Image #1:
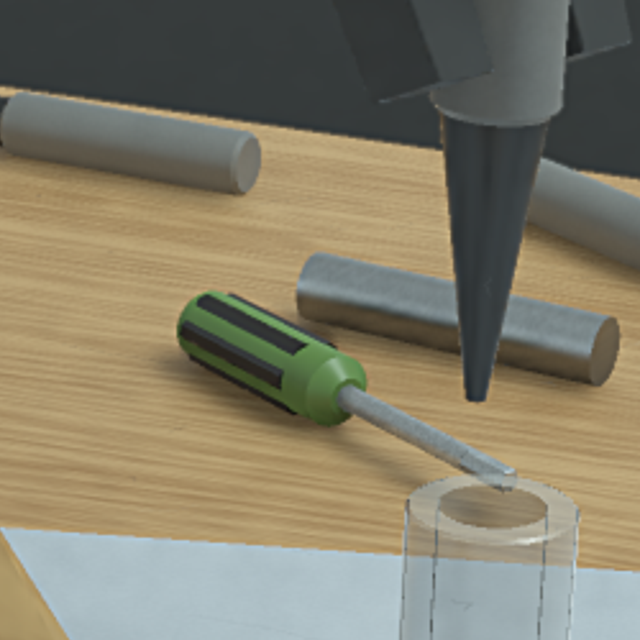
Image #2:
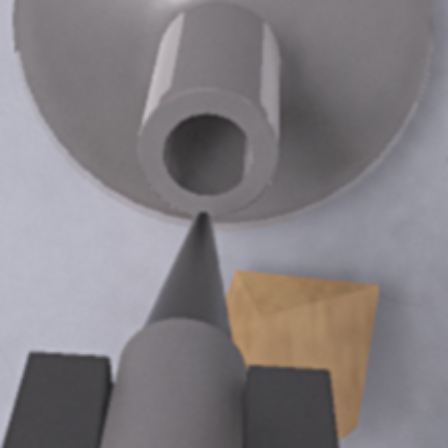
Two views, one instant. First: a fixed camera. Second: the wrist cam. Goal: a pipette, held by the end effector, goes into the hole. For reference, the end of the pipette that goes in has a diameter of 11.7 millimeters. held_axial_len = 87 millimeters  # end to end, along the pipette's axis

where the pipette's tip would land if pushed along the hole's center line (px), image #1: (469, 497)
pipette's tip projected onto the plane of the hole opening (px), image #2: (208, 177)
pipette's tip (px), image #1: (475, 398)
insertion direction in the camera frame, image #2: [0.06, -0.61, 0.79]
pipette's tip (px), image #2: (203, 219)
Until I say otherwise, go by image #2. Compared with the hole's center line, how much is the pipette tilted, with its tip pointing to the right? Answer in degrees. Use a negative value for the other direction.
+1
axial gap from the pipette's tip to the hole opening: 12 mm
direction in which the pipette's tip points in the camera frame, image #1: [-0.12, 0.94, 0.33]
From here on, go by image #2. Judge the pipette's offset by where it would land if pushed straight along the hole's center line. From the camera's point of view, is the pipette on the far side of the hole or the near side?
The far side
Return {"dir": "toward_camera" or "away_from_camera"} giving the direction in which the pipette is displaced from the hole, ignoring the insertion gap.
{"dir": "away_from_camera"}
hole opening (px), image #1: (493, 506)
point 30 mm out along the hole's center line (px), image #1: (509, 249)
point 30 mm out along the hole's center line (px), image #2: (193, 270)
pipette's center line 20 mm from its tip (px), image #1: (487, 225)
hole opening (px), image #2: (207, 155)
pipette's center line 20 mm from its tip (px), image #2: (191, 303)
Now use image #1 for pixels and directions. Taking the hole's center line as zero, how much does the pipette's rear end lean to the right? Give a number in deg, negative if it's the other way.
0
